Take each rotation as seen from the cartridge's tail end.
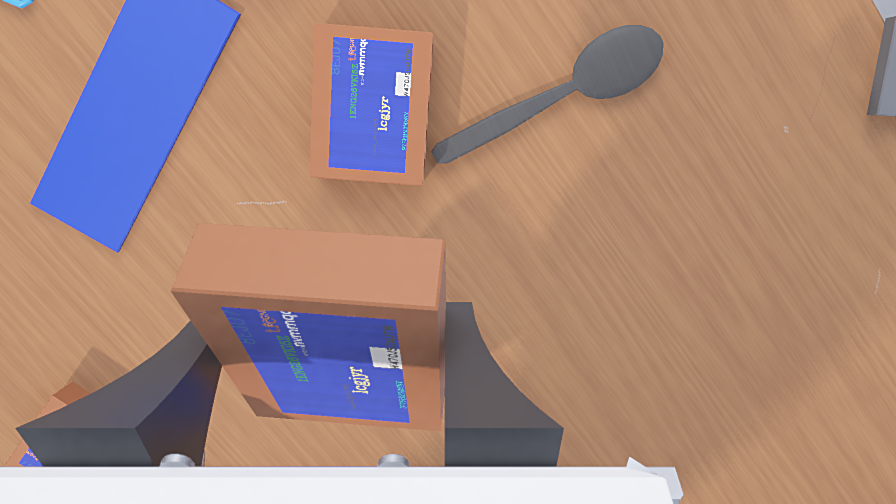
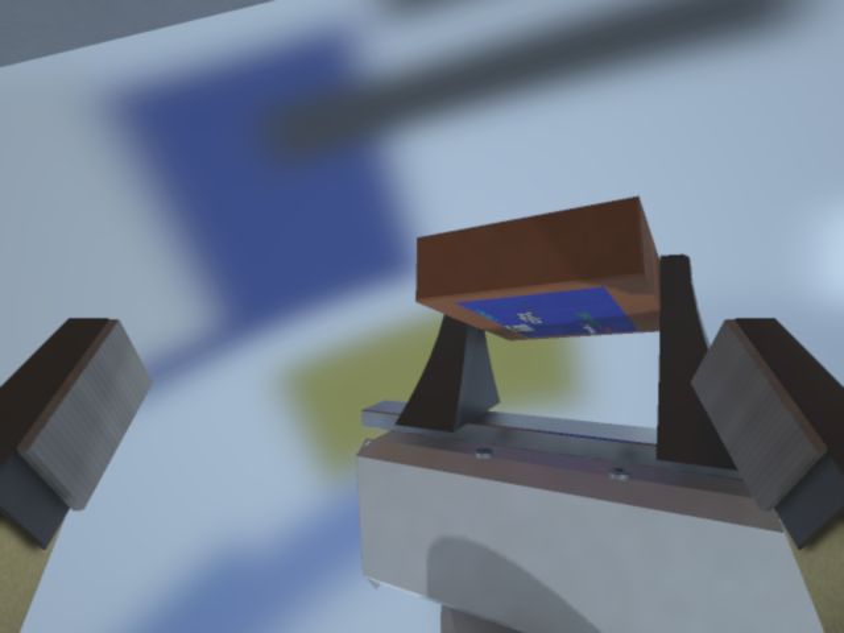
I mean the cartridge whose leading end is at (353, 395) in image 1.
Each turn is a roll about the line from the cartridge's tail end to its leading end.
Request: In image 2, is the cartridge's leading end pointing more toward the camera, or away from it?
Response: toward
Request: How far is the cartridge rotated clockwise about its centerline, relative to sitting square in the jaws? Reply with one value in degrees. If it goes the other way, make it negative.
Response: +5
